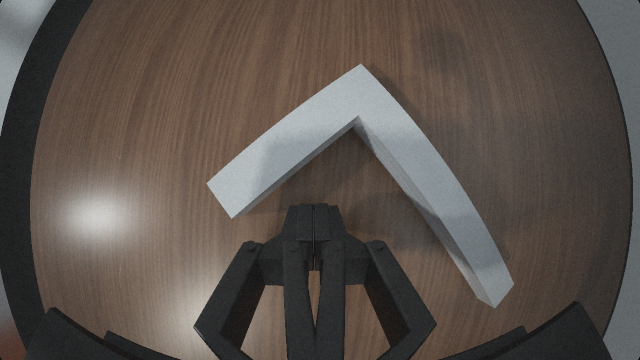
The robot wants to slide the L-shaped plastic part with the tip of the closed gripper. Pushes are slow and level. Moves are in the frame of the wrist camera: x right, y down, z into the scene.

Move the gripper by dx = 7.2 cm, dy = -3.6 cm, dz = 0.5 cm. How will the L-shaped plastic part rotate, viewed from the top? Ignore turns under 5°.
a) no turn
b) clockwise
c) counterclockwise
b
